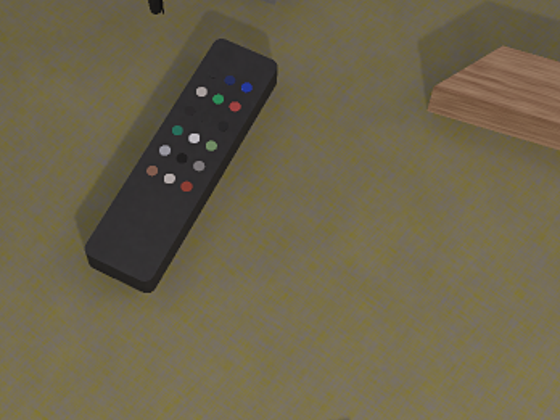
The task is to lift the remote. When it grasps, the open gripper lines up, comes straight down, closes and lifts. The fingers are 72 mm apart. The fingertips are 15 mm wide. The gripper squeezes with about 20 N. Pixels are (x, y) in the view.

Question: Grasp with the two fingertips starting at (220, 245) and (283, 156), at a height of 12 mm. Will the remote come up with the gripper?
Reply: No.
